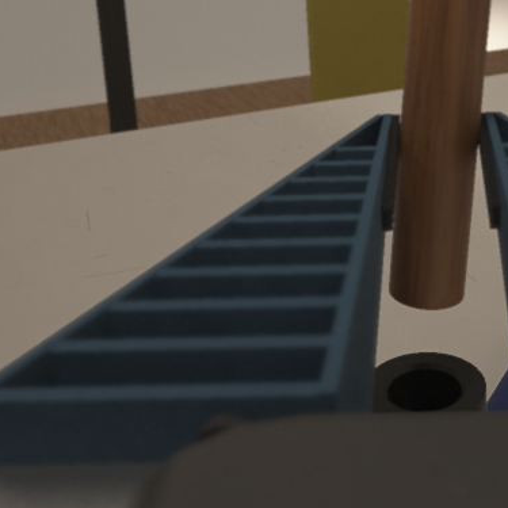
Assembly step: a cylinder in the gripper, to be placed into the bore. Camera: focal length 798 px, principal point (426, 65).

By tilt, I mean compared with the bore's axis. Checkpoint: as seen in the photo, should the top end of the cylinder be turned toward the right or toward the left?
left

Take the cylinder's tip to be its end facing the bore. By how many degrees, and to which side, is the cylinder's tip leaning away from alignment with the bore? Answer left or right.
6 degrees, left

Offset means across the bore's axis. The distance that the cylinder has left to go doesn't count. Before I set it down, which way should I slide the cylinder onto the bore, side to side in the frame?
Left

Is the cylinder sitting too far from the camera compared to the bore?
No
